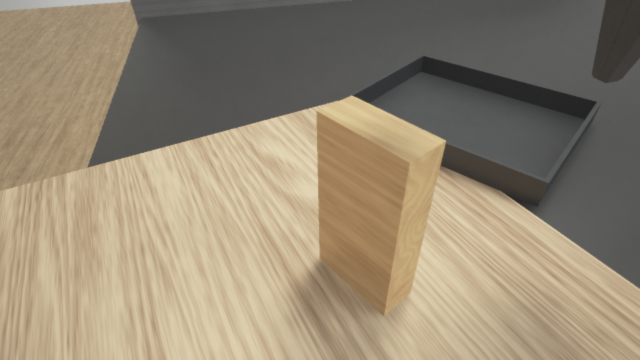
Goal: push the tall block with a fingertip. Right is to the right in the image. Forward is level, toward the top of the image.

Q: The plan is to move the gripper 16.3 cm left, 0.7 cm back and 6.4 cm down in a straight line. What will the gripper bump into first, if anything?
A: The tall block
